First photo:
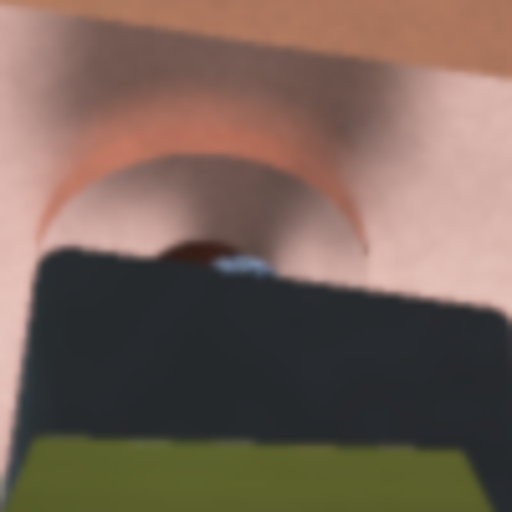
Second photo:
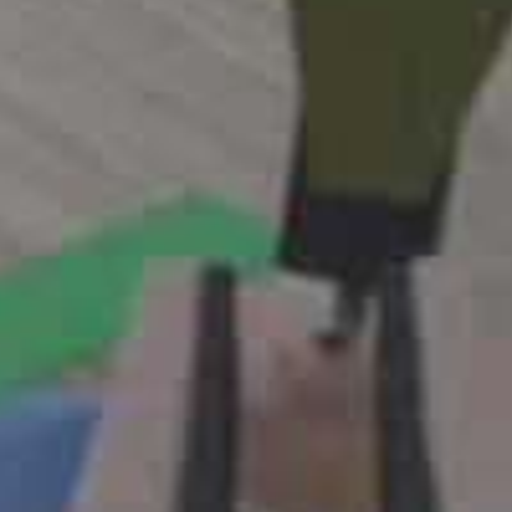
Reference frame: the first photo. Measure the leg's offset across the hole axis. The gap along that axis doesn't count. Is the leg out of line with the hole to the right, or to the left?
right

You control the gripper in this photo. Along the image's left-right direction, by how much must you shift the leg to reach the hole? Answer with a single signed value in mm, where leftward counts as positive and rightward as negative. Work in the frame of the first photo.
+2.1 mm

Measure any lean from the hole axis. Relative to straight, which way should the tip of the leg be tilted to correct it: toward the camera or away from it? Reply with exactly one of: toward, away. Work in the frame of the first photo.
toward

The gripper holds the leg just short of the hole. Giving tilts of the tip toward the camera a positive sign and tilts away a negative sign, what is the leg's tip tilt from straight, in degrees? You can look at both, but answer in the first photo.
-5°

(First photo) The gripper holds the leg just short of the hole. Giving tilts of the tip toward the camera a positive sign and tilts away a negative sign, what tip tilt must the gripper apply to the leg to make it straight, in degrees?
+5°

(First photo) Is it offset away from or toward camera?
Toward

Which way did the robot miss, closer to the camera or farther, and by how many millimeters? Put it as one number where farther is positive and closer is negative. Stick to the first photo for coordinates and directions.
-1.1 mm
